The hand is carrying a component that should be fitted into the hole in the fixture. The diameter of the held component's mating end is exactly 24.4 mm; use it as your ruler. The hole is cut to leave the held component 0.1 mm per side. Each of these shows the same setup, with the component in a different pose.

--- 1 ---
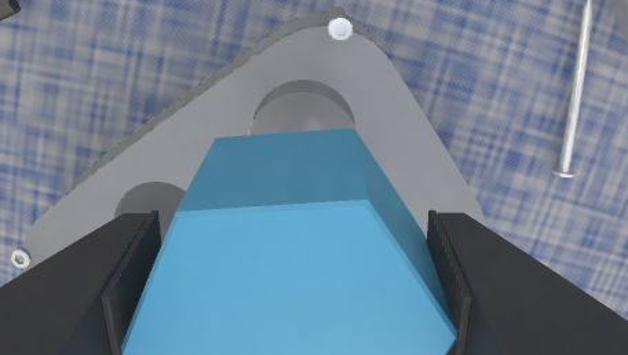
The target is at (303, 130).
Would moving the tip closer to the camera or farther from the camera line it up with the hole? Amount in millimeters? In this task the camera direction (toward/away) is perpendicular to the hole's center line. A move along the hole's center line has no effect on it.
0.0 mm

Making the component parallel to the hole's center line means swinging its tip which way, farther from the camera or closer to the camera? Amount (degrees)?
0 degrees

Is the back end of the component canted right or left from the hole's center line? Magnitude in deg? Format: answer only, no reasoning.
0 degrees

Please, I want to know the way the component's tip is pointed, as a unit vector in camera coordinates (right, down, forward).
[0.00, -0.42, 0.91]

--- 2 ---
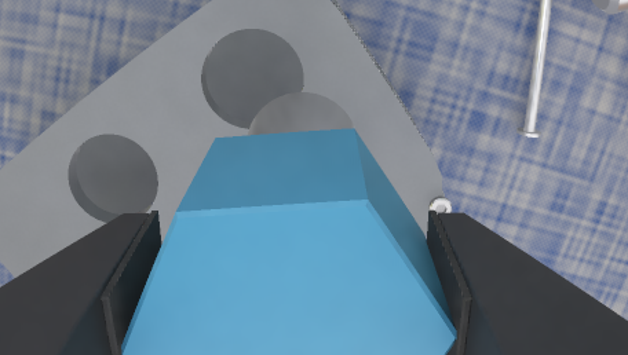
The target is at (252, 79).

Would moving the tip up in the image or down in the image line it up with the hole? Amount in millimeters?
up, 11.9 mm

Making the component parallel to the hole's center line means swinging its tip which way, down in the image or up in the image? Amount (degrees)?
0 degrees

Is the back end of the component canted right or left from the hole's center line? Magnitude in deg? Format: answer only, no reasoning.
0 degrees

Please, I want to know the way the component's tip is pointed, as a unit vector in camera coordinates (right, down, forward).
[0.00, -0.42, 0.91]

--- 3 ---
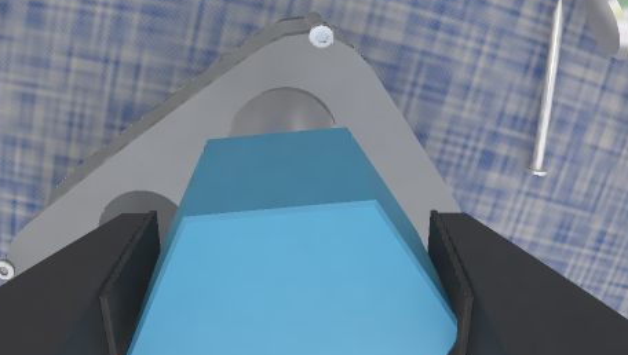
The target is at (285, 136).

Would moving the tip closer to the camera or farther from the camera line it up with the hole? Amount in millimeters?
farther, 2.6 mm

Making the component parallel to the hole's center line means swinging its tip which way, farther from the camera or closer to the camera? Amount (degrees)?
0 degrees

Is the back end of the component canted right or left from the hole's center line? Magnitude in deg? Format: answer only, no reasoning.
0 degrees

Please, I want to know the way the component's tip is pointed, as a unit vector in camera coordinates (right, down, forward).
[-0.07, -0.43, 0.90]

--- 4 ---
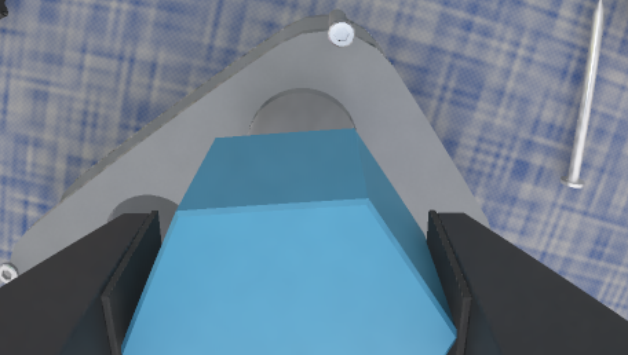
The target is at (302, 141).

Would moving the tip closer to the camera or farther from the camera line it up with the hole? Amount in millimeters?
0.0 mm

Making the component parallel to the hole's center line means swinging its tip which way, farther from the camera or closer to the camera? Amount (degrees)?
0 degrees

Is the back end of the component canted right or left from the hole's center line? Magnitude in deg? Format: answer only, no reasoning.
0 degrees

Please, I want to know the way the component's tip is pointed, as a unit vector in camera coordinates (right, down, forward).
[0.00, -0.42, 0.91]

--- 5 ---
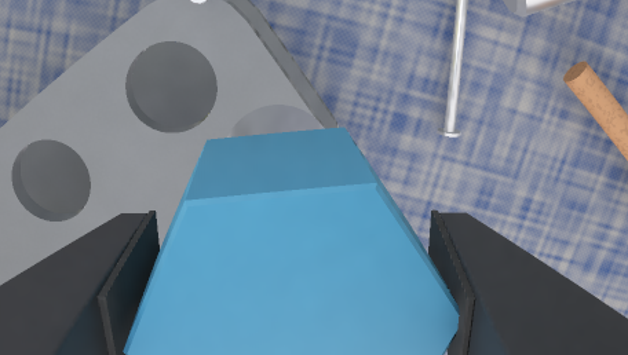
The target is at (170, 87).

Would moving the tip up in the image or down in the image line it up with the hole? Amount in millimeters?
up, 11.3 mm

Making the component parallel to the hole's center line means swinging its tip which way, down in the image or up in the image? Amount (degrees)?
up, 2 degrees

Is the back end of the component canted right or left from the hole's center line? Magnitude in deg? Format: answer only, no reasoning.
right, 4 degrees

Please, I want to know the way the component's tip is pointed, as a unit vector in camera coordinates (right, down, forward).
[-0.08, -0.37, 0.92]

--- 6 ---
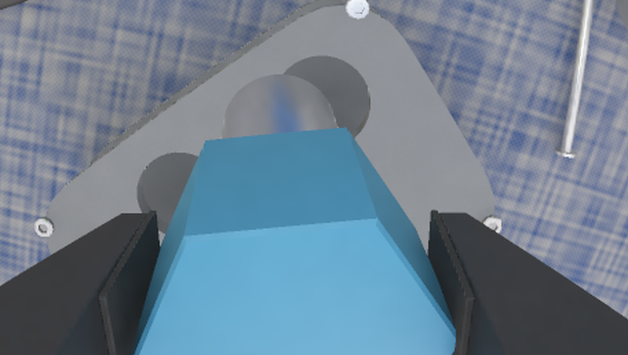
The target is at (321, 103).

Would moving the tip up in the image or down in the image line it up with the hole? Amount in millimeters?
down, 0.1 mm

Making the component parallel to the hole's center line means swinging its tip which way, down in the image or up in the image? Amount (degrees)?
down, 4 degrees

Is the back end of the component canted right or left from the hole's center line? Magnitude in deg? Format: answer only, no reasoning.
right, 4 degrees

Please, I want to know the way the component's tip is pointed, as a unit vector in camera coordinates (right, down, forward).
[-0.08, -0.49, 0.87]

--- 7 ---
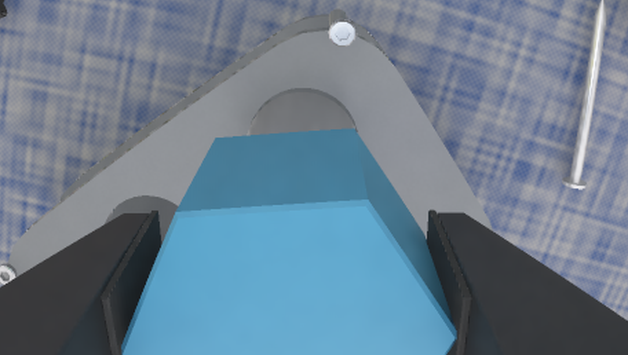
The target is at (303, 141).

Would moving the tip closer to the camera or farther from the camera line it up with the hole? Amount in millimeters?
closer, 0.1 mm

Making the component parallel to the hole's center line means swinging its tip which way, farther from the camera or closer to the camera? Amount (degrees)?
0 degrees

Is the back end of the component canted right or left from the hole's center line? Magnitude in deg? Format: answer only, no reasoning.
0 degrees

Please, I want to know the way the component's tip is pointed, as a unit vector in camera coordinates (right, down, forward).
[0.00, -0.42, 0.91]

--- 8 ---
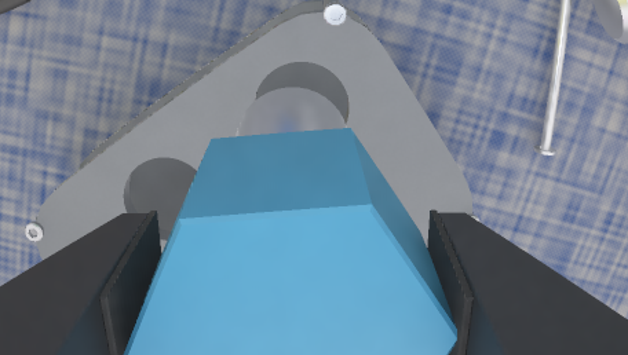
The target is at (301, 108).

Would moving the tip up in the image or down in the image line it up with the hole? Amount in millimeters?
up, 0.7 mm

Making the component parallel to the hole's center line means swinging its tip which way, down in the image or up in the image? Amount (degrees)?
down, 1 degree

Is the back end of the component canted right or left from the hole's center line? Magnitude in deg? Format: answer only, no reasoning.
right, 1 degree

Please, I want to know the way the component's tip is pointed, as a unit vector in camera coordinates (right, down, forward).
[-0.03, -0.44, 0.90]
